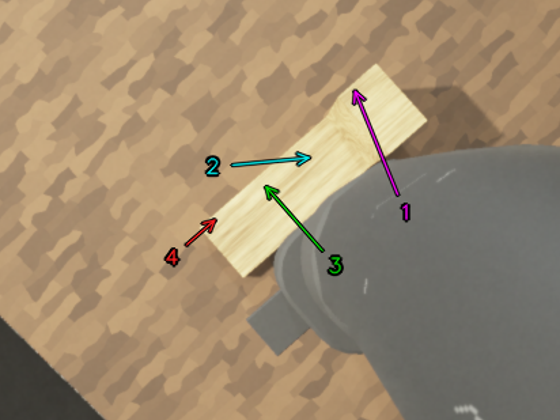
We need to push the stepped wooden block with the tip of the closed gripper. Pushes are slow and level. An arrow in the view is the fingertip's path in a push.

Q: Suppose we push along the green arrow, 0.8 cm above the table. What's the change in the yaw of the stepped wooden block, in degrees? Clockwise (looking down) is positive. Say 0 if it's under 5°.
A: 34
